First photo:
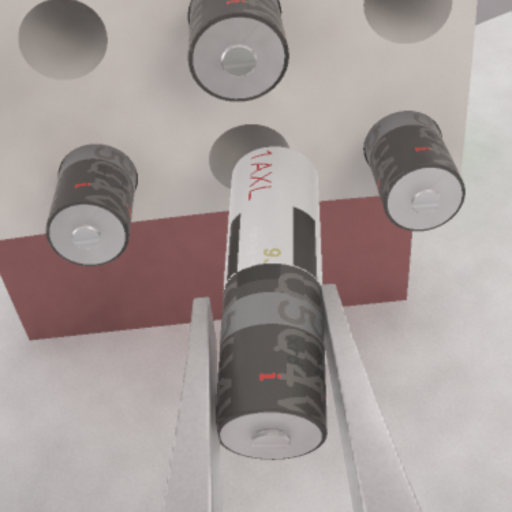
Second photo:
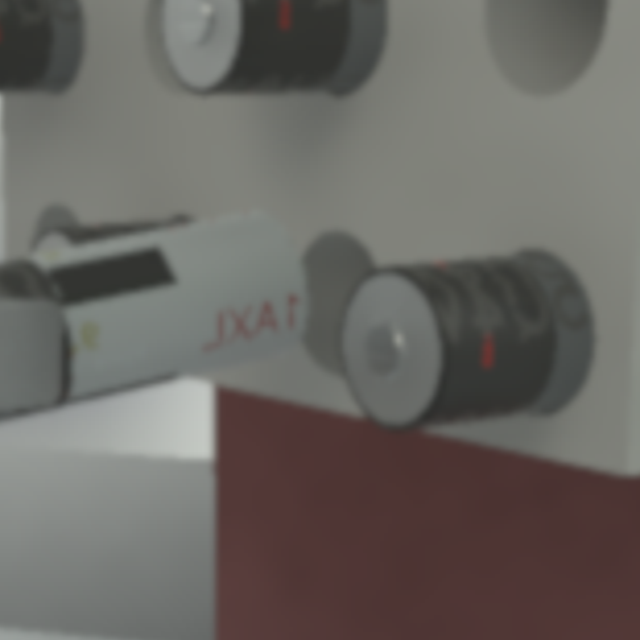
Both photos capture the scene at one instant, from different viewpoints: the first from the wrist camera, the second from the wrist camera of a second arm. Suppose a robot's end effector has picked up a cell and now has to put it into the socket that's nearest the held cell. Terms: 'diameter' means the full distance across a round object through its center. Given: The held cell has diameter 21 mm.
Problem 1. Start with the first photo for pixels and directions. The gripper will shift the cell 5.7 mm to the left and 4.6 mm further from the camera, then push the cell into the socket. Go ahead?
No. Tilt the cell's rear end 5.8° to the right and 7.1° nearer to the camera, pivoting on its tip. Then make that move, and push it straight in.
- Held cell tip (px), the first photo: (274, 178)
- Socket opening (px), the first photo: (250, 159)
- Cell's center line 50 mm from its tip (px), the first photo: (272, 348)
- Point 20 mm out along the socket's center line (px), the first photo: (254, 203)
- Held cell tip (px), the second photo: (270, 283)
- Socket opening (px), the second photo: (337, 303)
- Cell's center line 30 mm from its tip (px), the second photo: (82, 324)
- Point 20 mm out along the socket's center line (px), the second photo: (229, 314)
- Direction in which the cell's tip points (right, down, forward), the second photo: [0.89, -0.23, 0.40]
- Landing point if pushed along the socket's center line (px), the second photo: (361, 275)
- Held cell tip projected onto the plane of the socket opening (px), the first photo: (269, 142)
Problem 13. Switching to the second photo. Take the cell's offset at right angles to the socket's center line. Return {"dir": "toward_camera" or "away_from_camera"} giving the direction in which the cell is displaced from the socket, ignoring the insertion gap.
{"dir": "toward_camera"}
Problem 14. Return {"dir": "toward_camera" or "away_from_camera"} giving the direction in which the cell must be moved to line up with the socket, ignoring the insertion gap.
{"dir": "away_from_camera"}
